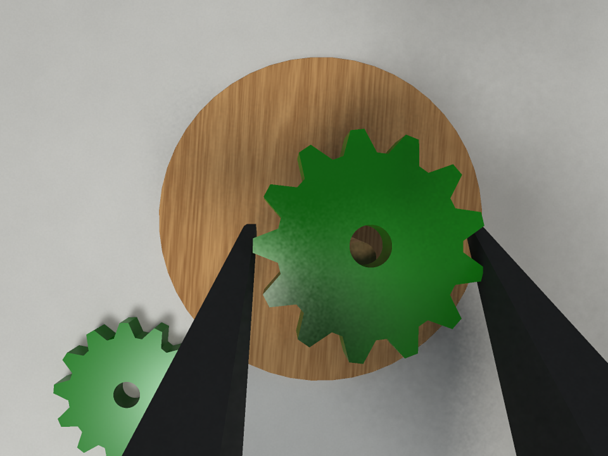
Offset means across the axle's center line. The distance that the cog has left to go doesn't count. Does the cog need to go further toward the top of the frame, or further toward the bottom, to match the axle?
Further toward the bottom

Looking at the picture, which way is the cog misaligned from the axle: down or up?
Up
